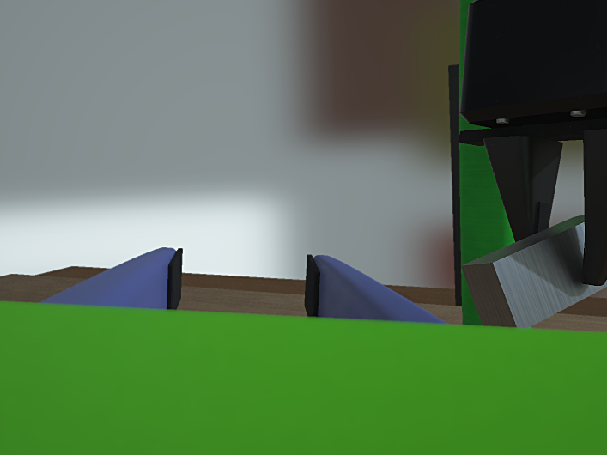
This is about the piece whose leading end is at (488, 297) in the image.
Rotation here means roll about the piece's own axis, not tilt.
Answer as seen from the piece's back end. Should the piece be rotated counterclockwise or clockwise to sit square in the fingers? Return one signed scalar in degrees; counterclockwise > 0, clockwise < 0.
12.7
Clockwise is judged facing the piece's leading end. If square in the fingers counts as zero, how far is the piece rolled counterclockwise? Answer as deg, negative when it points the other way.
12.7
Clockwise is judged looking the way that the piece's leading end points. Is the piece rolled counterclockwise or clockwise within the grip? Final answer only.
clockwise
